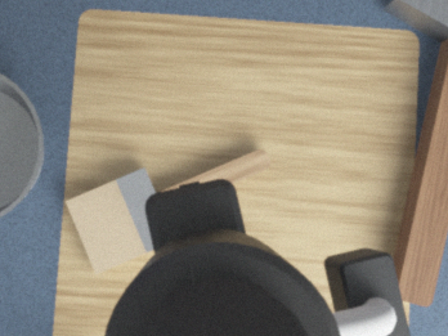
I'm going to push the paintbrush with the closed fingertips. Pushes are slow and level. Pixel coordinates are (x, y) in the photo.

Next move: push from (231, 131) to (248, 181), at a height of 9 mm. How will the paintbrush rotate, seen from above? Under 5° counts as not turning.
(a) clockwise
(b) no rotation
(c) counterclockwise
a
